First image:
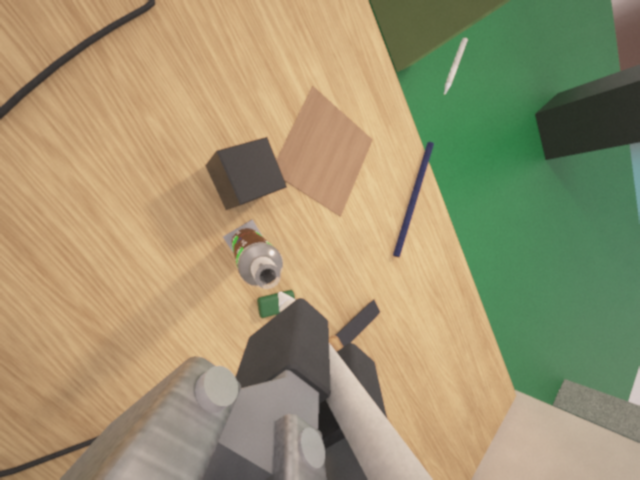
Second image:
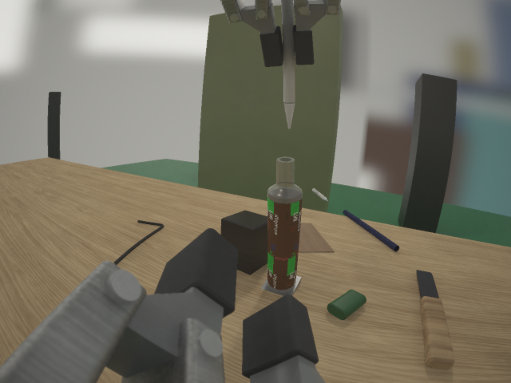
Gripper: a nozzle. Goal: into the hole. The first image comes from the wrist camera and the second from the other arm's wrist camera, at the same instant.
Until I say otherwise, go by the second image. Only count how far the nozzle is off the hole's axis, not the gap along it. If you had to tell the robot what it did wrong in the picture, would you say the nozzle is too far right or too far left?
I'd say it's too far right.
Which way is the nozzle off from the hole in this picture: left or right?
right
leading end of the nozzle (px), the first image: [280, 293]
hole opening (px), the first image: [267, 276]
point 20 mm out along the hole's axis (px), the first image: [275, 289]
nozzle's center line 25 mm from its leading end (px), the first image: [295, 317]
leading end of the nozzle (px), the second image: [289, 128]
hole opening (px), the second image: [285, 159]
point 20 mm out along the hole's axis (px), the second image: [285, 130]
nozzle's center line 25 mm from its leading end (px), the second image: [289, 90]
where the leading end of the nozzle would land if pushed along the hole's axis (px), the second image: [288, 159]
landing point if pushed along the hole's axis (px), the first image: [271, 279]
